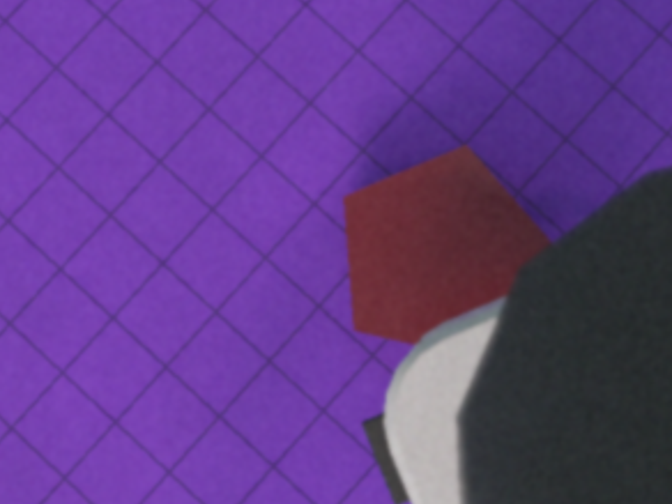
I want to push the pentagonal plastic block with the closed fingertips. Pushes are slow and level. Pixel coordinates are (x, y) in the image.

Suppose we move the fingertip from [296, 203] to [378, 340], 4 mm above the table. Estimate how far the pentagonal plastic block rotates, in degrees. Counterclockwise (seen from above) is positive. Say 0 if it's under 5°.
45
